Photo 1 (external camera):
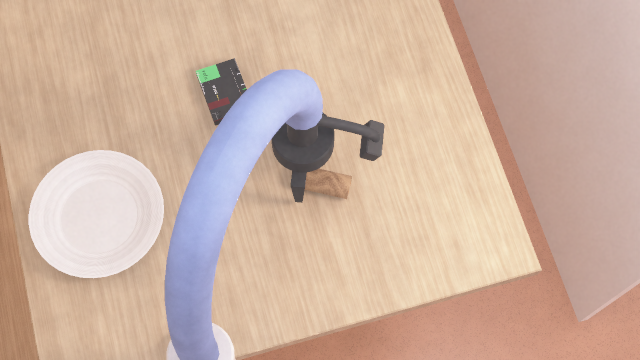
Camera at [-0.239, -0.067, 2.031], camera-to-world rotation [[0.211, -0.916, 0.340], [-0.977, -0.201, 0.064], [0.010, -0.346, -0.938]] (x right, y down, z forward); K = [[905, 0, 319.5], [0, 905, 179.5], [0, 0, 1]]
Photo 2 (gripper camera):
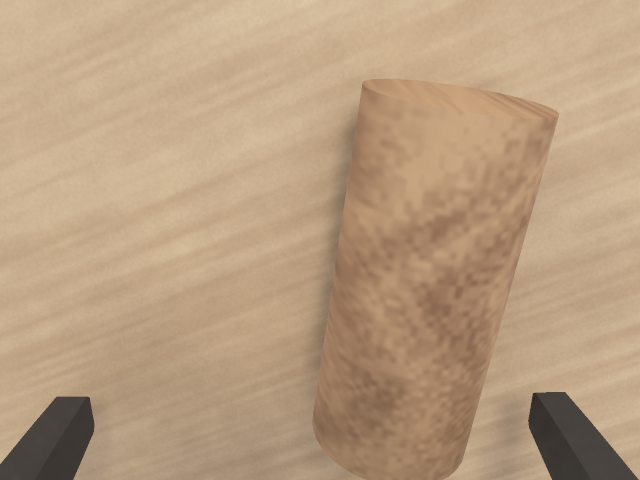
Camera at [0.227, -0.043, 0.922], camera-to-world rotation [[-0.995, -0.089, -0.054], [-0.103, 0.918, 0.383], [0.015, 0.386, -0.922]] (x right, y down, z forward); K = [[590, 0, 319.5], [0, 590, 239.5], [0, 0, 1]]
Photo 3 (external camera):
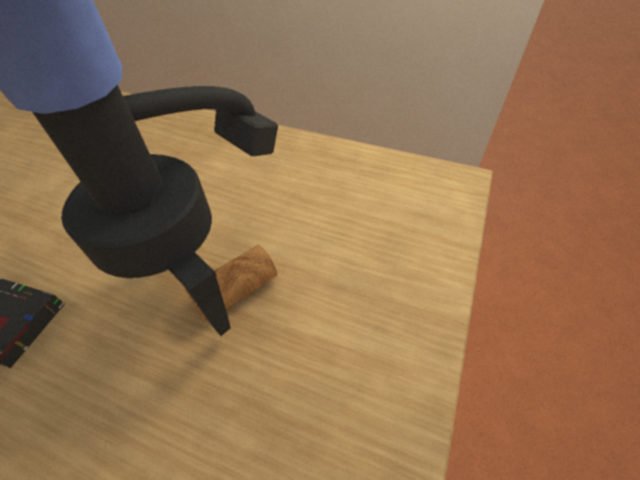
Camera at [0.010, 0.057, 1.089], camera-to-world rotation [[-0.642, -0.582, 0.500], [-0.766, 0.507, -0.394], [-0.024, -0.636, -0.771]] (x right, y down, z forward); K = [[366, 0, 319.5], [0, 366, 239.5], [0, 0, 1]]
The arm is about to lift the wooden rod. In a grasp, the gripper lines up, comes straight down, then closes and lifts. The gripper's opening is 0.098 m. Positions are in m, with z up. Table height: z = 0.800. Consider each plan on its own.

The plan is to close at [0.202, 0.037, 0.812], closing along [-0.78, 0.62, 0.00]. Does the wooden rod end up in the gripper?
No

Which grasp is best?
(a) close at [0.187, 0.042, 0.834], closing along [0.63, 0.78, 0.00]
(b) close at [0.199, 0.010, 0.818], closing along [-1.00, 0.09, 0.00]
(b)

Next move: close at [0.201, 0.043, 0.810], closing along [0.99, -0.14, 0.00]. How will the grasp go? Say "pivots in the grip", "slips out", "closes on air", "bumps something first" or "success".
success

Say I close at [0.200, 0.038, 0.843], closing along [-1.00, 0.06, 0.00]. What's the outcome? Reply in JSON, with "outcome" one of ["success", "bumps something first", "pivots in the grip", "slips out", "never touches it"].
{"outcome": "never touches it"}

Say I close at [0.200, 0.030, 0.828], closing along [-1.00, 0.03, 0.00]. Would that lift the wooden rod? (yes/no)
no

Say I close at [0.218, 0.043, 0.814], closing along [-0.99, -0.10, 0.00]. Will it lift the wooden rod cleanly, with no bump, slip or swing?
No.

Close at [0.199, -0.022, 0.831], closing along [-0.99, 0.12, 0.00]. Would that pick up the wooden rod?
No.

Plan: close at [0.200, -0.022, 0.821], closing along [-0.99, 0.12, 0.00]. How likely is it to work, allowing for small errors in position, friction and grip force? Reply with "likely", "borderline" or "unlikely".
borderline
